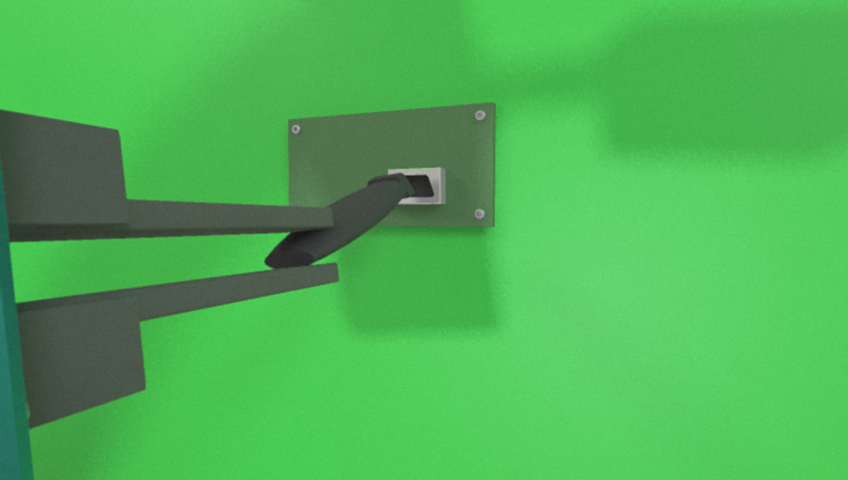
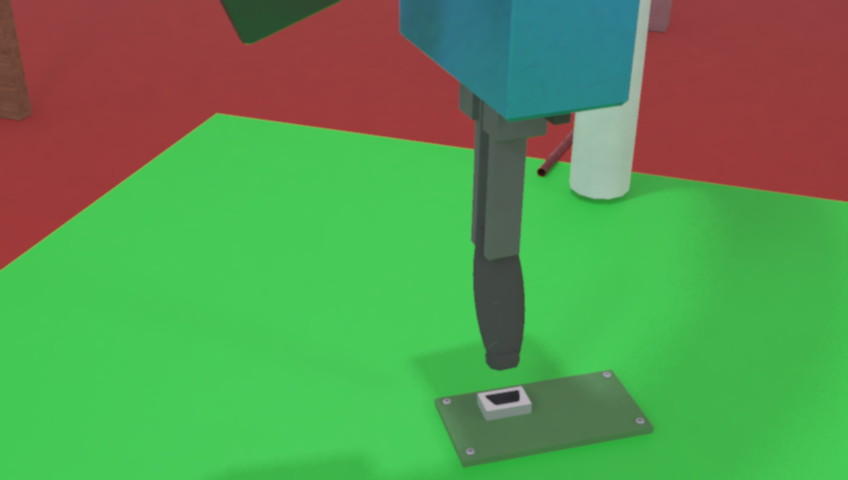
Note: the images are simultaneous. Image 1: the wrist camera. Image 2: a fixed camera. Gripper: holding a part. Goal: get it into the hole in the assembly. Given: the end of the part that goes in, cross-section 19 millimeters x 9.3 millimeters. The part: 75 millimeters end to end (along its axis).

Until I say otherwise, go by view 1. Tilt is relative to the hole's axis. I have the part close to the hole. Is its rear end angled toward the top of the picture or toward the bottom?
Bottom

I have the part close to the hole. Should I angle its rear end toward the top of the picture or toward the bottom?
Top

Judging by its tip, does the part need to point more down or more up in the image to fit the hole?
down

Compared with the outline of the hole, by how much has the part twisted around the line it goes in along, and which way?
Anticlockwise, 7°.

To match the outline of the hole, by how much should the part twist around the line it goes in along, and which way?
Clockwise, 7°.

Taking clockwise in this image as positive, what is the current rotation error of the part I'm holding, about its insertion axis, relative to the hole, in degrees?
-7°

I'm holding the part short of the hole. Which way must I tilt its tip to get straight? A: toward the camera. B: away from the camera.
A

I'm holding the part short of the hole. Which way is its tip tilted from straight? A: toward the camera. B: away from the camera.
B

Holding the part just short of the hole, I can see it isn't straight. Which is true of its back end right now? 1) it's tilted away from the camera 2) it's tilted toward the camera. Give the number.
2
